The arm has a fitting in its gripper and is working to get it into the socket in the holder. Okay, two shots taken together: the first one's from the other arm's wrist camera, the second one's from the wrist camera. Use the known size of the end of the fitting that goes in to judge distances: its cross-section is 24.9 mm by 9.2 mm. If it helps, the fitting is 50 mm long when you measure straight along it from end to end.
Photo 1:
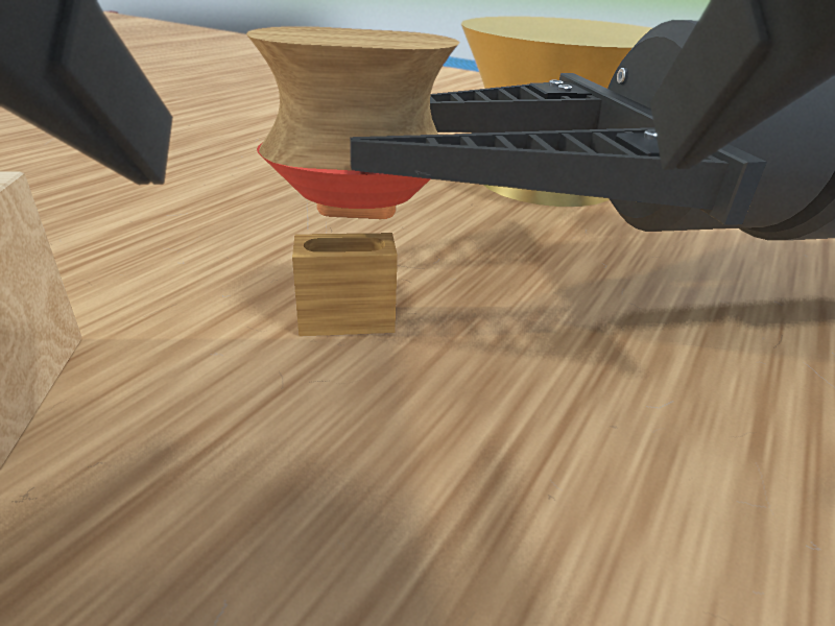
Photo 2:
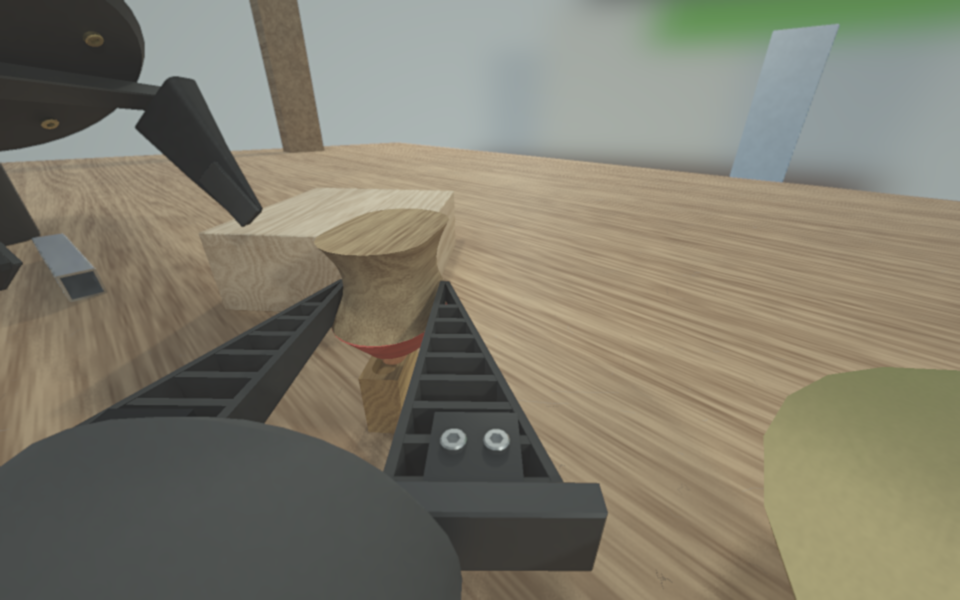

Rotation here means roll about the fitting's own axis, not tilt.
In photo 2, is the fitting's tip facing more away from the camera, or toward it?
away

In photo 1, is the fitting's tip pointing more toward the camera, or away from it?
away

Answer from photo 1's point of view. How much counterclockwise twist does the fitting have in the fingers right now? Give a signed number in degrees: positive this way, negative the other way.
-12

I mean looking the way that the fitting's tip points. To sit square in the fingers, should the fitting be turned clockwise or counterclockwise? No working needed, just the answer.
counterclockwise
